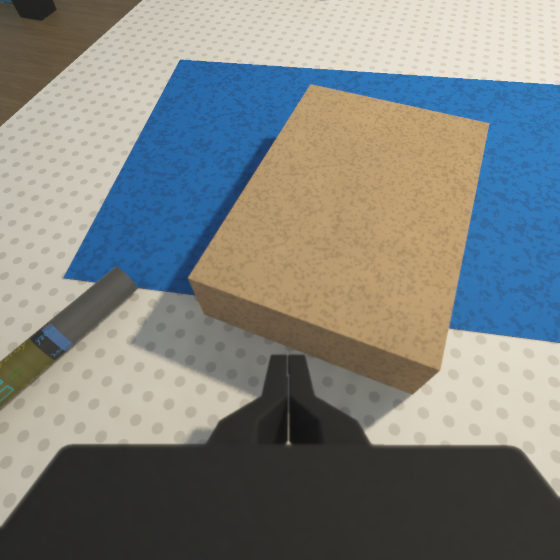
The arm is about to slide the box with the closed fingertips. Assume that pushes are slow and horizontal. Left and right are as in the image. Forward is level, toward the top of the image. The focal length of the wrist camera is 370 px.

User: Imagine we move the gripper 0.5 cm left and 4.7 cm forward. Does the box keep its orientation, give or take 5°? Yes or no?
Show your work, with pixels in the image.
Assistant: The push goes from (288, 376) to (275, 273).
In the image, it goes mostly up.
The center of mass is at (353, 214). Projected to the push's height, it's at (357, 197).
The push's line passes left of the center of mass.
Pushing up, left of the center of mass, turns it clockwise.
Answer: No
